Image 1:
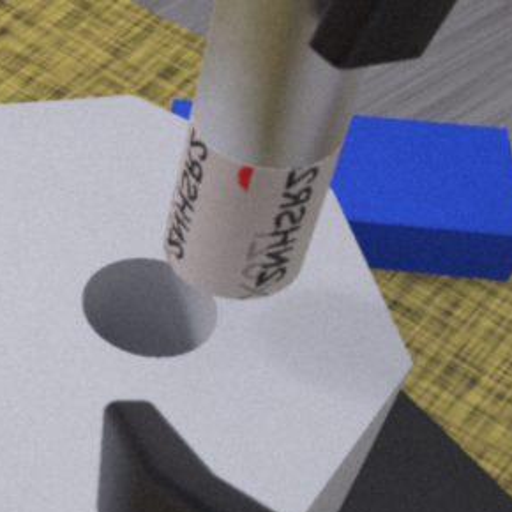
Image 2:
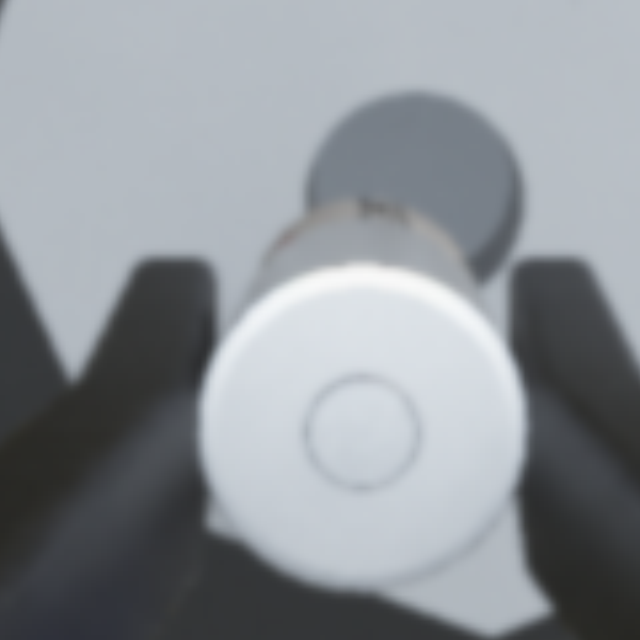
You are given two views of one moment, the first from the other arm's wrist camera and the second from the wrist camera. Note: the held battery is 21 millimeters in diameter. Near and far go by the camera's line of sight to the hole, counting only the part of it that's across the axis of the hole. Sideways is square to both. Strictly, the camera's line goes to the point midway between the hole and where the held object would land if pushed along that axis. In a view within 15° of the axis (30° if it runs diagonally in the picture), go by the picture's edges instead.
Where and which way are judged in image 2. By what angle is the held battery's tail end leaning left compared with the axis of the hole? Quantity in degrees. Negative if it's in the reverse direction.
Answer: -1

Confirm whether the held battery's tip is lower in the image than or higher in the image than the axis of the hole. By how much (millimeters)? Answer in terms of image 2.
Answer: 9.0 mm lower

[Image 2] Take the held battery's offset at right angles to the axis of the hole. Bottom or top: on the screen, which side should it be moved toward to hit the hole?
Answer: top

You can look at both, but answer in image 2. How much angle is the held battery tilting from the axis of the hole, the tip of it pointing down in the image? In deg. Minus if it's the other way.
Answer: 2

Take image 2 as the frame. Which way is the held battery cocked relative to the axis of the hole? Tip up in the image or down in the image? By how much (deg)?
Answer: 2 deg down
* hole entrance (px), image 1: (149, 306)
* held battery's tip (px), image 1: (232, 250)
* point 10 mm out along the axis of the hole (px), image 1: (161, 262)
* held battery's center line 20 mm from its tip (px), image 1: (259, 150)
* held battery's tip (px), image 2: (362, 312)
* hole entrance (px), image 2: (414, 202)
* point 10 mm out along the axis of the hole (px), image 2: (415, 212)
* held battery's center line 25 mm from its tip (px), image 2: (362, 344)
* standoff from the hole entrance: 12.7 mm
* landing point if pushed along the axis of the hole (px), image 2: (364, 293)
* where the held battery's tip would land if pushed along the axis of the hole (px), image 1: (213, 307)
